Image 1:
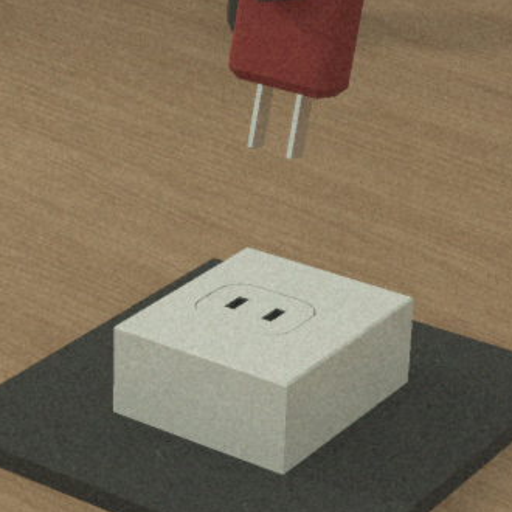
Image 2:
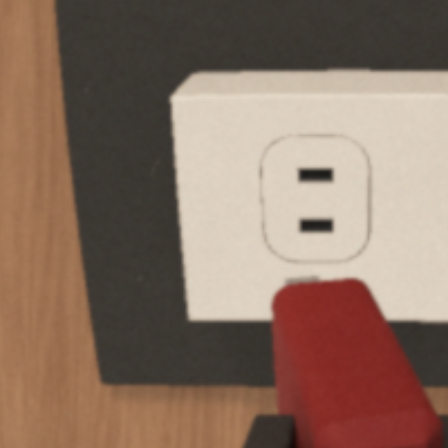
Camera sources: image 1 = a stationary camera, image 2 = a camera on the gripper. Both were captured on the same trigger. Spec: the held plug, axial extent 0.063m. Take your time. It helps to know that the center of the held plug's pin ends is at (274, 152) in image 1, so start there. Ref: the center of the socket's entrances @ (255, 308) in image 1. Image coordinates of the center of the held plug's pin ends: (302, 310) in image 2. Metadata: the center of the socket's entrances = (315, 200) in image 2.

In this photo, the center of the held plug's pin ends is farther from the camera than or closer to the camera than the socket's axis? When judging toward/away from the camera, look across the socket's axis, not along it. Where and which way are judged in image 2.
Farther
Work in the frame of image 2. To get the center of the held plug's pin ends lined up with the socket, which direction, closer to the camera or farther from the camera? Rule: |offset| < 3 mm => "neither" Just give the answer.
Closer
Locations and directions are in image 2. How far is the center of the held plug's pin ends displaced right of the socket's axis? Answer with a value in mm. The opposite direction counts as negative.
+0.8
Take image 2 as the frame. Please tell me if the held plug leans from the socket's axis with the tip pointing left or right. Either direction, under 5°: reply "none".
Left
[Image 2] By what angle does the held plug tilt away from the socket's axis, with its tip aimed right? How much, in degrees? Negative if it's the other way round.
-13
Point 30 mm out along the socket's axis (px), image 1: (258, 213)
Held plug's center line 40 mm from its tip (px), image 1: (299, 10)
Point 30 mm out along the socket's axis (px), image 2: (308, 249)
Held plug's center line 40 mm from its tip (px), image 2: (346, 429)
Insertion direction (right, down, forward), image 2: [0.00, -0.45, 0.89]
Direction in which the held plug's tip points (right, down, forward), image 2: [-0.23, -0.45, 0.87]
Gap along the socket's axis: 49.5 mm
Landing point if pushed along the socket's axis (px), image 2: (316, 217)
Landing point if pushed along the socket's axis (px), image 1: (267, 312)
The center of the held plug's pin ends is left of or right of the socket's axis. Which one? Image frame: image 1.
Right
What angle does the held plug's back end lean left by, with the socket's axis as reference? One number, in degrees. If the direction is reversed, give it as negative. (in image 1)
-7
